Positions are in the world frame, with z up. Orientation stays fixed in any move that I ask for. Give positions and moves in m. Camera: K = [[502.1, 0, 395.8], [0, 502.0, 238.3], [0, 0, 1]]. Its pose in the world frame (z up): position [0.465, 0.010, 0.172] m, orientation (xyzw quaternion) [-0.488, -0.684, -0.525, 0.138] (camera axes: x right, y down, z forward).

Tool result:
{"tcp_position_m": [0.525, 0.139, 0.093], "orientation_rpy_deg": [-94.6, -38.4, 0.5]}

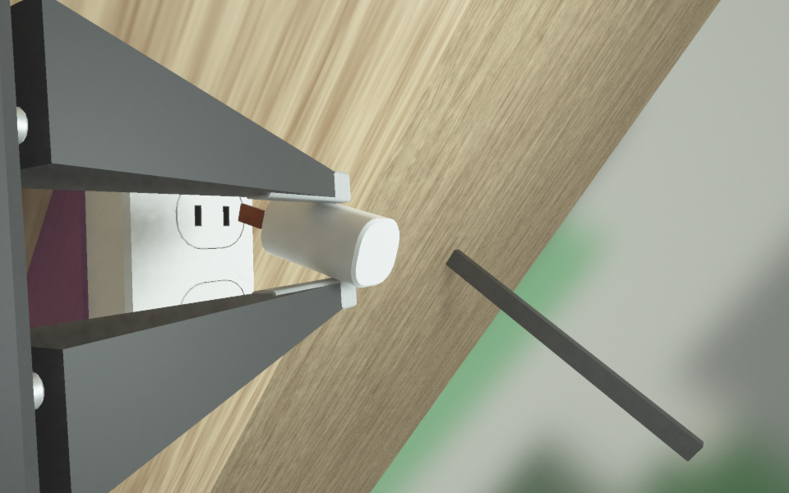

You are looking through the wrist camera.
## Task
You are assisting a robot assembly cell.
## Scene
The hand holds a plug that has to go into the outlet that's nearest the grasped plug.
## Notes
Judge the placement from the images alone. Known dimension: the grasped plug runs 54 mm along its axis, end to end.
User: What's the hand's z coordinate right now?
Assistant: 0.093 m

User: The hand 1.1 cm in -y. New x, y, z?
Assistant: [0.525, 0.128, 0.093]

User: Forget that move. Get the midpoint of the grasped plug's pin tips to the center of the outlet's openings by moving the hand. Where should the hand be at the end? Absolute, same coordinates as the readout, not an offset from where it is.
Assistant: [0.539, 0.140, 0.075]
